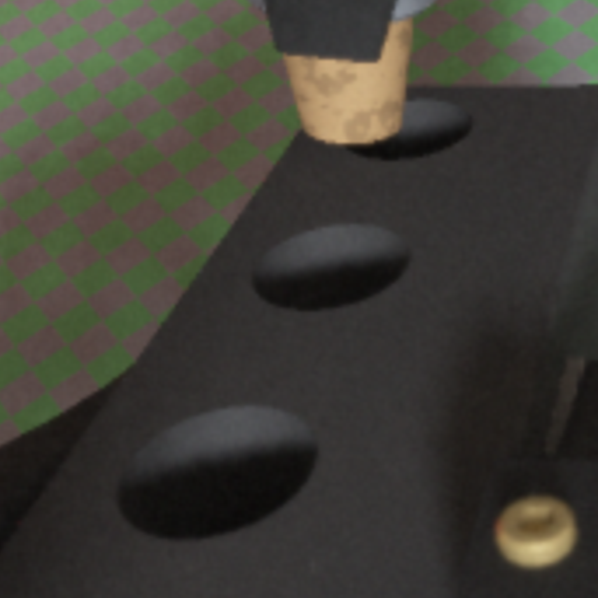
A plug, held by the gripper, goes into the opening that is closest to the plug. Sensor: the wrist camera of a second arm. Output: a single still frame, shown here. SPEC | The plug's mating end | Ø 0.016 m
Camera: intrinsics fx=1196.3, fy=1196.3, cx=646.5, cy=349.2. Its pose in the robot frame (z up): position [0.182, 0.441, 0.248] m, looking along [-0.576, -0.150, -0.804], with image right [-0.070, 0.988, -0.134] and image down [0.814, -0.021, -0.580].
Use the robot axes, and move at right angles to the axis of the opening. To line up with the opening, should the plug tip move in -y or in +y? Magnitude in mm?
7 mm +y
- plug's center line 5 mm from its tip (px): (349, 84)
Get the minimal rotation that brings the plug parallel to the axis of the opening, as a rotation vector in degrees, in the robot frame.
[7, 4, 2]
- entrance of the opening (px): (407, 128)
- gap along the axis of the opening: 2 mm
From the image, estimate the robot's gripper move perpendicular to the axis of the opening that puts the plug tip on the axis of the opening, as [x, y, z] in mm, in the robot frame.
[-1.2, 6.5, -0.7]
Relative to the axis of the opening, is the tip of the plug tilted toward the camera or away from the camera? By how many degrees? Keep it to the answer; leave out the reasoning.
1° toward
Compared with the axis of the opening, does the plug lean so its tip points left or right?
left
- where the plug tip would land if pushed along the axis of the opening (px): (354, 133)
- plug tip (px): (352, 122)
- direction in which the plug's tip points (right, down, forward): [-0.07, 0.82, 0.56]
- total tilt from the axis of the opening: 8°
